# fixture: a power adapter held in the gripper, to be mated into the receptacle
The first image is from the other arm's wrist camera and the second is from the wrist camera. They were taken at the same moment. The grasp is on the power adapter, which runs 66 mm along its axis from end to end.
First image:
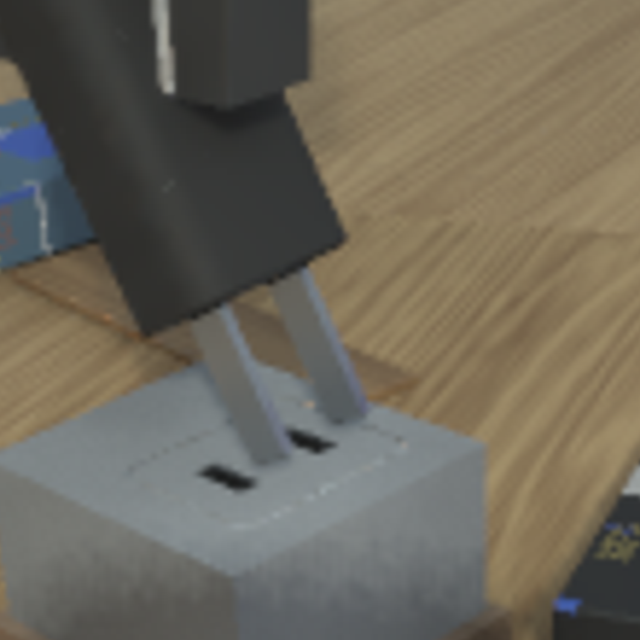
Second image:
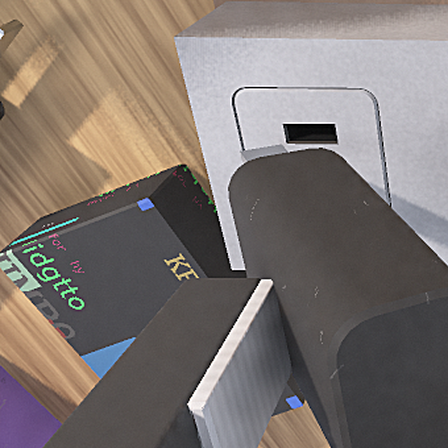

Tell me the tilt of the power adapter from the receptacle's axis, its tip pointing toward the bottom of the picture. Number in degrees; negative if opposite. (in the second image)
1
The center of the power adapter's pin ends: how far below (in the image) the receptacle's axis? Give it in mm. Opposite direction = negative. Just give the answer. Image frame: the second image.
1.2
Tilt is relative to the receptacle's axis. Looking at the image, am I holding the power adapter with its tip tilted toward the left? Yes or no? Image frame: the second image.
Yes
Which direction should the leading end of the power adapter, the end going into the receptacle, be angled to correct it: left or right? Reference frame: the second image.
right
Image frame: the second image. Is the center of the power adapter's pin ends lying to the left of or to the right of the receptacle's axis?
left
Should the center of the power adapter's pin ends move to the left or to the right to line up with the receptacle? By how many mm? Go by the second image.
right, 6.9 mm
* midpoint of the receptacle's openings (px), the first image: (266, 458)
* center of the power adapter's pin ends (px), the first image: (314, 440)
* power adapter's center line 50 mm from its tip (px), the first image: (130, 35)
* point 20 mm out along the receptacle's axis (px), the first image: (255, 300)
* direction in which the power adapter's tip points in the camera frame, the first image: [0.43, 0.89, 0.15]
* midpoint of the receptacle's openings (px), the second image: (317, 170)
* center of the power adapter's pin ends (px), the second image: (269, 188)
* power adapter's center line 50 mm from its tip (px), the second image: (370, 331)
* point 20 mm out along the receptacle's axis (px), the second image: (282, 225)
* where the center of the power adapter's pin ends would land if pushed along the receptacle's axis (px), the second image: (276, 178)
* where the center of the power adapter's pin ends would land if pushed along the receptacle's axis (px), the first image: (315, 470)
